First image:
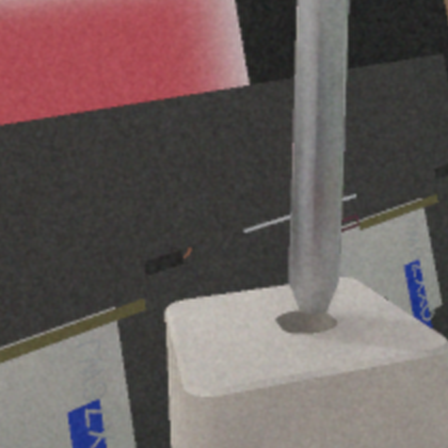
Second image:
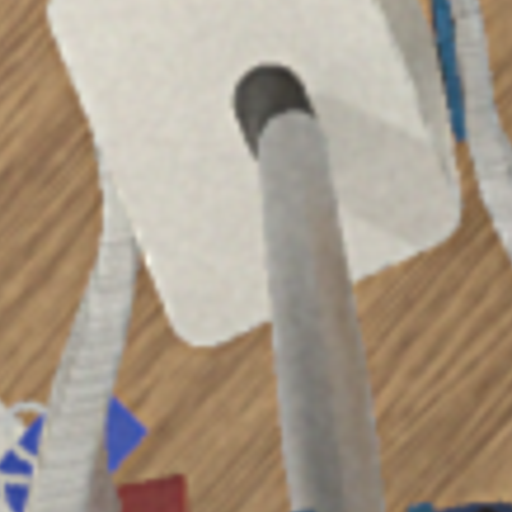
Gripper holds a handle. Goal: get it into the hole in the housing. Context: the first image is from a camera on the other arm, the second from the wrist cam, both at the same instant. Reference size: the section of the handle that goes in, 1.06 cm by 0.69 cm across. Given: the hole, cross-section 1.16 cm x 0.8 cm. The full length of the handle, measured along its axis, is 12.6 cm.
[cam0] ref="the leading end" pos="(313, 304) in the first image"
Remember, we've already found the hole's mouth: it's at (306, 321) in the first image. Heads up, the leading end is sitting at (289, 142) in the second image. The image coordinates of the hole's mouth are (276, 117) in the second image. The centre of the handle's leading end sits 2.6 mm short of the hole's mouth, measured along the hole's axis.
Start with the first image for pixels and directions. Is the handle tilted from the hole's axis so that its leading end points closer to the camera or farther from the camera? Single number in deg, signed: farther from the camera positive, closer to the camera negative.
7
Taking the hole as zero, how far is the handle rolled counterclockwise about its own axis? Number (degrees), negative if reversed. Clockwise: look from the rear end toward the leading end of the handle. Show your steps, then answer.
Across its leading end, its midline runs from (299, 303) to (328, 305)
Matched to the hole, that would run from (299, 306) to (328, 303)
So it's rolled about 21° clockwise
Final answer: -21
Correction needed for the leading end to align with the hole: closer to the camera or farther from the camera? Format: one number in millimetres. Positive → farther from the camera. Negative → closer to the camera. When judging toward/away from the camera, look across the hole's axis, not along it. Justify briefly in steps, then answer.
The first image: leading end at (313, 304), hole at (306, 321)
The second image: leading end at (289, 142), hole at (276, 117)
Let g be the gap along the axis, d the offset away from the first image's camera, and s the offset to the right in the first image
s ≈ 1.3 mm
In the first image it looks 2.0 mm out along the axis: 0.96 g + 0.28 d = 2.0
In the second image it looks 2.2 mm out along the axis: 0.35 g - 0.89 d - 0.28 s = 2.2
Solving: g = 2.6 mm, d = -1.8 mm
Final answer: 1.8
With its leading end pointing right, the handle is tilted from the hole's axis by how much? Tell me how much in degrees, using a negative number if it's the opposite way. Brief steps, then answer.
Leading end at (313, 304)
30 mm back along its center line: (320, 92)
If it were straight, that would be at (299, 91)
The difference has a component of 20.6 px right
At about 6.96 px/mm, that's 20.6 / 6.96 = 3.0 mm
Its rear end leans asin(3.0 / 30) = 6° that way, so its leading end points left
Final answer: -6
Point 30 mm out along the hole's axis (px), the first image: (291, 110)
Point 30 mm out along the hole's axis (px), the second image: (256, 252)
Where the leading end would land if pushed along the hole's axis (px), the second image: (290, 132)
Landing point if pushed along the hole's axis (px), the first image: (315, 324)
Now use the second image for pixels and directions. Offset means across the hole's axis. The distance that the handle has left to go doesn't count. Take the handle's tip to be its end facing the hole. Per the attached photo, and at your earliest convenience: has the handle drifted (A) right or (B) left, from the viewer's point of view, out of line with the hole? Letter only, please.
A
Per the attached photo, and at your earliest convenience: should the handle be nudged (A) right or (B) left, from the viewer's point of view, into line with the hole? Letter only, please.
B
